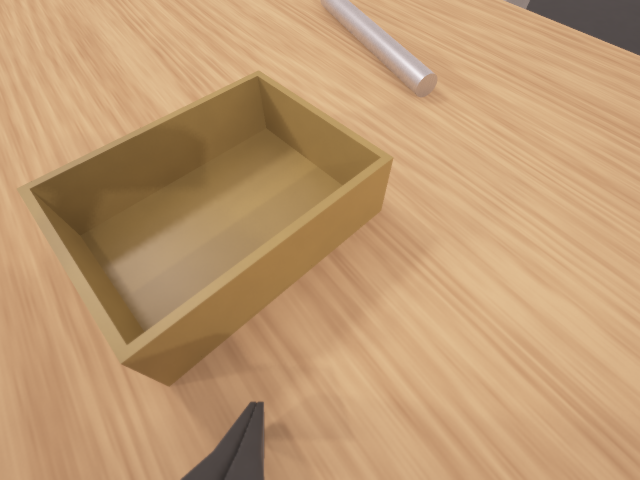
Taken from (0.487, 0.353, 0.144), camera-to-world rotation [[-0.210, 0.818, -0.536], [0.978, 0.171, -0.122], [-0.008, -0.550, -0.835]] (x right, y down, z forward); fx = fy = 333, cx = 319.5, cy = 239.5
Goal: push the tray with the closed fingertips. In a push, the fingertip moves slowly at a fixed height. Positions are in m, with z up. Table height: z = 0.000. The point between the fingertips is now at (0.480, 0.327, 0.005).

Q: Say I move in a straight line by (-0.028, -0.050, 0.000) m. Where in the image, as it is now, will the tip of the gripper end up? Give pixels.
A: (167, 321)

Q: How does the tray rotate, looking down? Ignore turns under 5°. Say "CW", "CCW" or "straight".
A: CW
